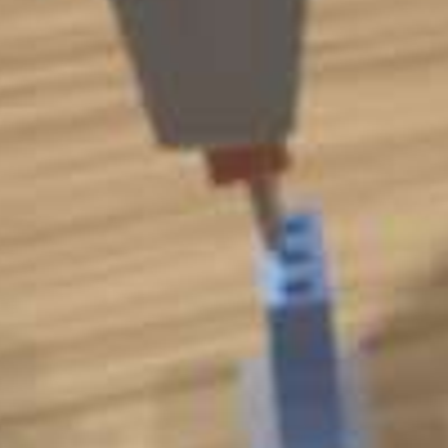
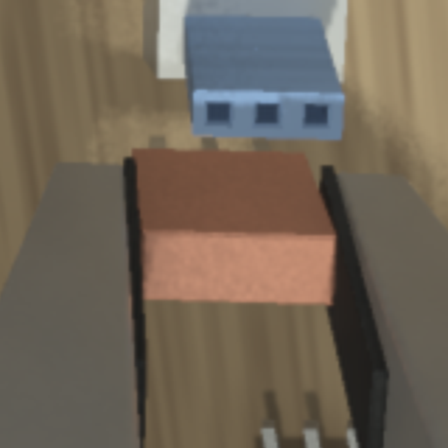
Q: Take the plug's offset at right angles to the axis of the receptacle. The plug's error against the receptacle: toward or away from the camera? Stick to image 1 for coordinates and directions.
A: Toward
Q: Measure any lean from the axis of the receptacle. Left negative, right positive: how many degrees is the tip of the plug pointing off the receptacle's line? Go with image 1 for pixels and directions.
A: 9°
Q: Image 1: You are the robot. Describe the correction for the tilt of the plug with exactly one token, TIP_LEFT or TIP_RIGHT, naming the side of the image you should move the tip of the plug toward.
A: TIP_LEFT
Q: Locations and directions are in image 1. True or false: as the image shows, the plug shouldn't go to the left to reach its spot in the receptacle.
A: True
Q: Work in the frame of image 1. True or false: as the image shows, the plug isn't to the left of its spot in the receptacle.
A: False
